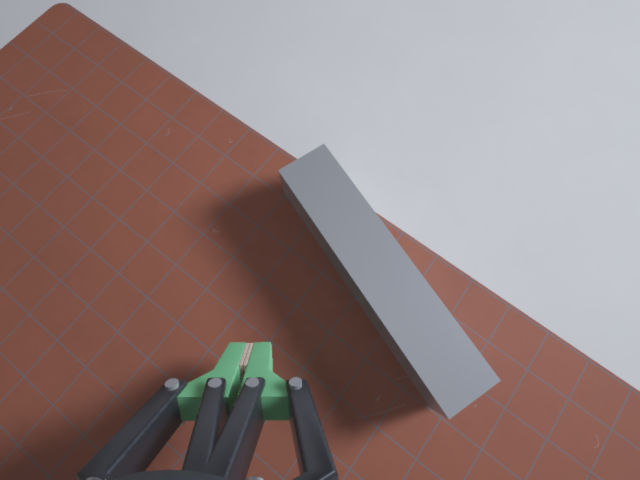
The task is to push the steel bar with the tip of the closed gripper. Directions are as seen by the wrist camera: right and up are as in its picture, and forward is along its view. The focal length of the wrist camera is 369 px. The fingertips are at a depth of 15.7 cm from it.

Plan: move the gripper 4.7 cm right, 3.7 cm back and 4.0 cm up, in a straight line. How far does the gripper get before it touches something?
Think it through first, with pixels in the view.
Path of the gripper's tip: (250, 352) to (374, 263)
Height above the table: 1.6 cm to 6.2 cm
Nothing is in the way.
Answer: All the way

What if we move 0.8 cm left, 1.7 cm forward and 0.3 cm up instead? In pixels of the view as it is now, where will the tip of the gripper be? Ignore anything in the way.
(240, 336)
